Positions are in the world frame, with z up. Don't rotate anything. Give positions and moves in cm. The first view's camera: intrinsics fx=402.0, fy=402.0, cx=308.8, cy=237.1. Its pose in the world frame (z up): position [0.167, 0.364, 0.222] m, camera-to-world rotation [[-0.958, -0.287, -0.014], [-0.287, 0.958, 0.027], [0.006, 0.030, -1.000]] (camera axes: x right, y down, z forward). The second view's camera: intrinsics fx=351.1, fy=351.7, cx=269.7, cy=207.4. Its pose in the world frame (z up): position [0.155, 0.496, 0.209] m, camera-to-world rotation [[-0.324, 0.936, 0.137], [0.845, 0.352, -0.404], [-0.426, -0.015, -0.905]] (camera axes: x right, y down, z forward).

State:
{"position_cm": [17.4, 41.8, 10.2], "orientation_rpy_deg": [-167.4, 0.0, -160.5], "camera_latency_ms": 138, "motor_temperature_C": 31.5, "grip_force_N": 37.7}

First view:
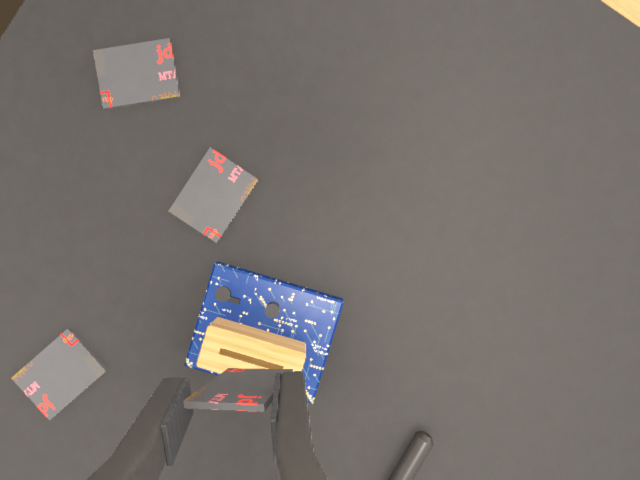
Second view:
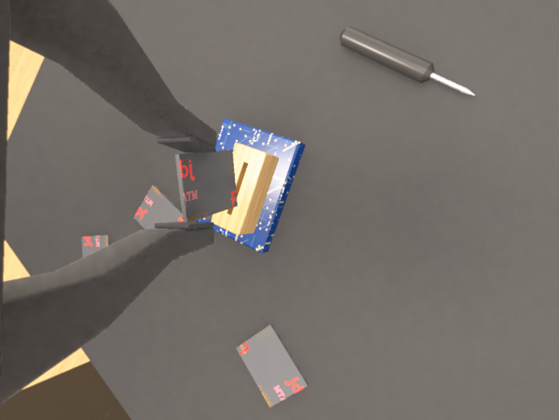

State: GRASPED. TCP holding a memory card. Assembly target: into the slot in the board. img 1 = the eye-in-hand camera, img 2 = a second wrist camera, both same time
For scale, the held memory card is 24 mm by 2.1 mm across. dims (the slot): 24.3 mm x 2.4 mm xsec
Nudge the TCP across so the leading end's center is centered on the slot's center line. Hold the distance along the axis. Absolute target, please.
[17.8, 41.8, 10.2]

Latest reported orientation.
[-167.4, 0.0, -160.5]

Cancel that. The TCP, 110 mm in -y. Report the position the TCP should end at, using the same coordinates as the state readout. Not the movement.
[17.4, 30.8, 10.2]
